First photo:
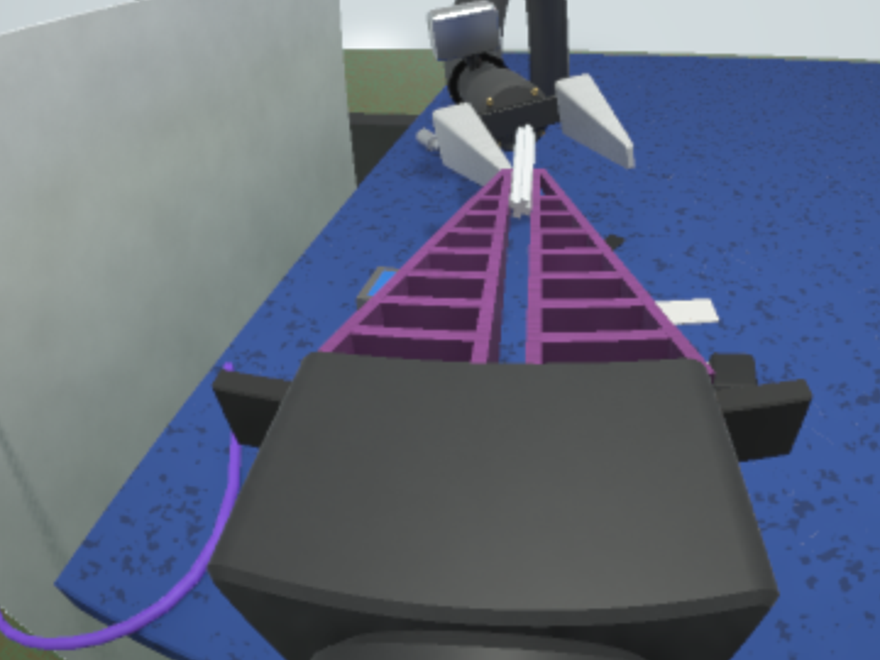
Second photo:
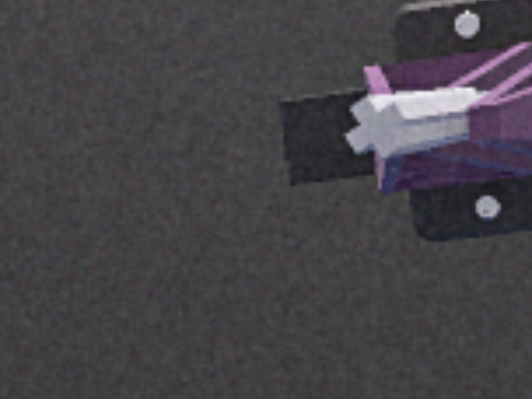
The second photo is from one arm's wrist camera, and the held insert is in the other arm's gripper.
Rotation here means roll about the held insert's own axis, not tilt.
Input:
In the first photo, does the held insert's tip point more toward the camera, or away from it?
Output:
away
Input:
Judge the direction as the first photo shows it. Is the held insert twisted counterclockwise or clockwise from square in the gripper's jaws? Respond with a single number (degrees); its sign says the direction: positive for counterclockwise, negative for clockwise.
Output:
-27
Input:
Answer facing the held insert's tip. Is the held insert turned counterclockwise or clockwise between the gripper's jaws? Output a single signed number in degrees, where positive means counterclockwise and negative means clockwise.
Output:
27
